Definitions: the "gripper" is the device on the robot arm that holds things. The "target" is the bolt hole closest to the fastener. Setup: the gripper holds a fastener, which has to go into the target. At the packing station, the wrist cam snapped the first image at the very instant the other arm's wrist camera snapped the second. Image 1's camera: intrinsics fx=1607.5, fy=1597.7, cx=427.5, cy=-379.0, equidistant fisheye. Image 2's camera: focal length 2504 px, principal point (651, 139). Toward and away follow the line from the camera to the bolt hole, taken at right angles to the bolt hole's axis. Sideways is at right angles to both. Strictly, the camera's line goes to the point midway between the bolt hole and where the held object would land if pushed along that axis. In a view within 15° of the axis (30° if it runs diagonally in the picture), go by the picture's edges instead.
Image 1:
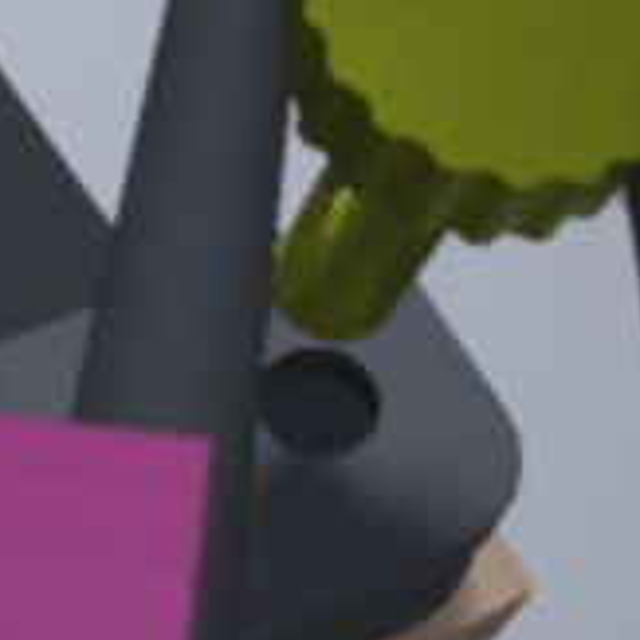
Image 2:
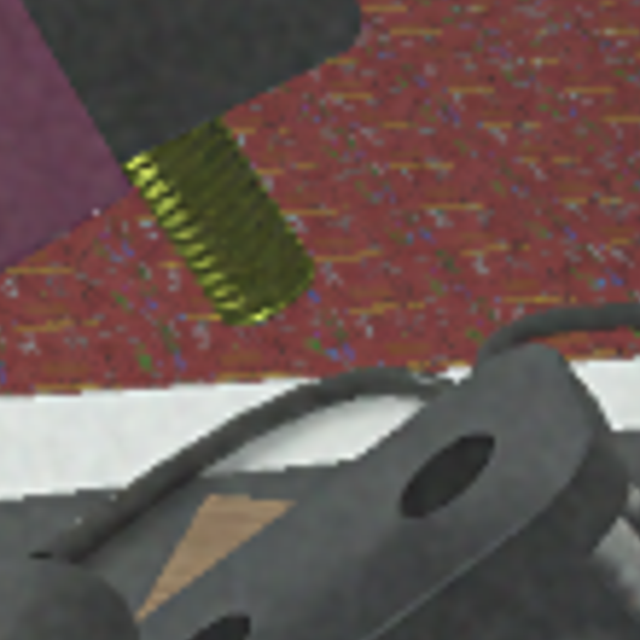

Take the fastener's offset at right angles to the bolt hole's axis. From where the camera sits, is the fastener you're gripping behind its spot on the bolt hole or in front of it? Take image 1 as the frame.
In front
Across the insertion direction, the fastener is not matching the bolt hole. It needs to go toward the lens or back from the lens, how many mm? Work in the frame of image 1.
Back from the lens, 1 mm.
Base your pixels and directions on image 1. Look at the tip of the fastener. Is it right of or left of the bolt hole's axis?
left
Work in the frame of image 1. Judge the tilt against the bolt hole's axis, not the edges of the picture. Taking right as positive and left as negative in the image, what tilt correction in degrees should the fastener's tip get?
9°
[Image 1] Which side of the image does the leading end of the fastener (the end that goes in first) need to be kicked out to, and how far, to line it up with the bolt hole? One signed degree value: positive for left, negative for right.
-9°
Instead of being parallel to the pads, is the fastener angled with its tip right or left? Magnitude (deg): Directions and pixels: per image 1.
left, 13 degrees
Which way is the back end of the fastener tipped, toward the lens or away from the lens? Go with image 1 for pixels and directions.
Away from the lens
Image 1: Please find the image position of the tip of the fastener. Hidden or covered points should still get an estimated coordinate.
(329, 287)
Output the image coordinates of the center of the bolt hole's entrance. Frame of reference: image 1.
(318, 401)
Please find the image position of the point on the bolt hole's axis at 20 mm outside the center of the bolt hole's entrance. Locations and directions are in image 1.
(344, 305)
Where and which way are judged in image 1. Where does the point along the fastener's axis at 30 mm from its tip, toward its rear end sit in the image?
(460, 79)
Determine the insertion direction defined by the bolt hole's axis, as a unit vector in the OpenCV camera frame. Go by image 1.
[-0.15, 0.77, 0.62]
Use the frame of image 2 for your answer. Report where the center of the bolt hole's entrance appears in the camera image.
(446, 474)
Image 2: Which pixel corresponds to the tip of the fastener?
(270, 294)
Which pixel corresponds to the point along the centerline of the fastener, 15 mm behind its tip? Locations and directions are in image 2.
(184, 160)
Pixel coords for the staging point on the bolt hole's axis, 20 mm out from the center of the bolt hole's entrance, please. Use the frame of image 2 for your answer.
(313, 318)
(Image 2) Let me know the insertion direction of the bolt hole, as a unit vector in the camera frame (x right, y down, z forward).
[0.57, 0.75, 0.35]
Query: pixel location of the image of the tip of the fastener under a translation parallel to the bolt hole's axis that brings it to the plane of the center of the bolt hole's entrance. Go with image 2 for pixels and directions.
(431, 484)
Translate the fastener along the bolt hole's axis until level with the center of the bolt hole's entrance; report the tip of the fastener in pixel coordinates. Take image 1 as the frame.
(300, 406)
